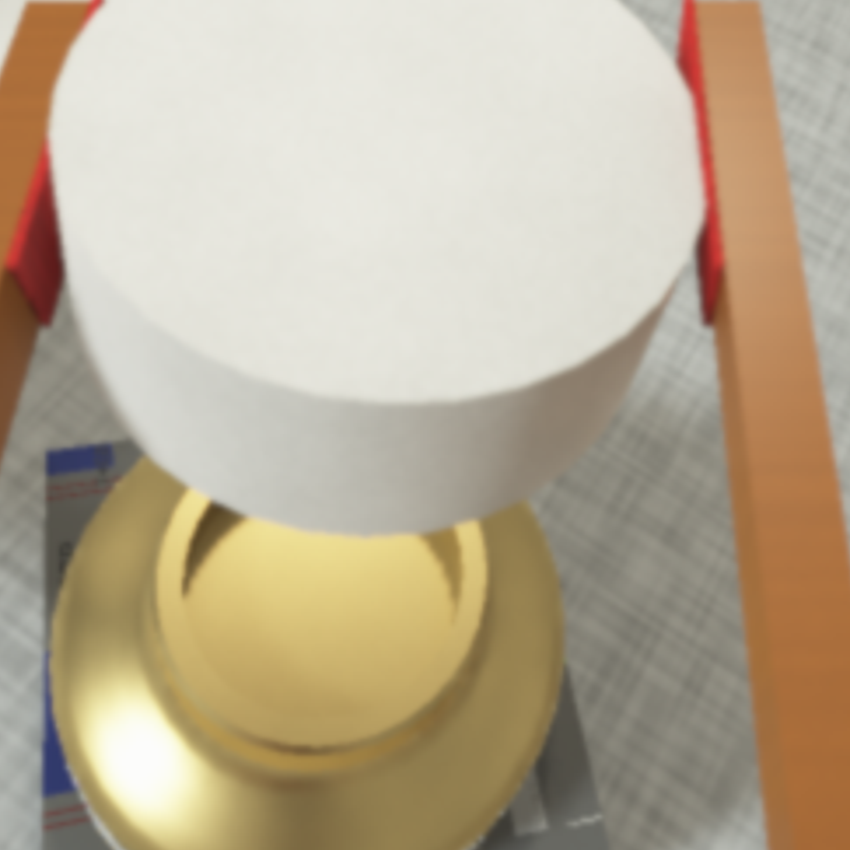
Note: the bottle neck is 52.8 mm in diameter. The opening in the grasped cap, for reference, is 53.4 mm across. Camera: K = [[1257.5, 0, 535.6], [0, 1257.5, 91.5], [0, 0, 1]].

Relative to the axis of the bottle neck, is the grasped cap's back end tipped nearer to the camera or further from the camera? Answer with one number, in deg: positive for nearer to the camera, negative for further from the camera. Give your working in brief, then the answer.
Lower end at [371, 266]
20 mm back along its center line: [390, 137]
If it were straight, that would be at [389, 147]
The difference has a component of 10.2 px further from the camera
At about 8.71 px/mm, that's 10.2 / 8.71 = 1.2 mm
Its back end leans asin(1.2 / 20) = 3° that way, so its lower end points nearer to the camera
Answer: -3
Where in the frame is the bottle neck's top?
[325, 568]
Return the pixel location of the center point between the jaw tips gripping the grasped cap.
[397, 26]
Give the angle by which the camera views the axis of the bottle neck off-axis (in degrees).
20
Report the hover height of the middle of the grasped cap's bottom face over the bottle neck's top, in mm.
89.9
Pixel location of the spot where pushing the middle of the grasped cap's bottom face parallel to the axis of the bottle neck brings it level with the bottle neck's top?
[323, 576]
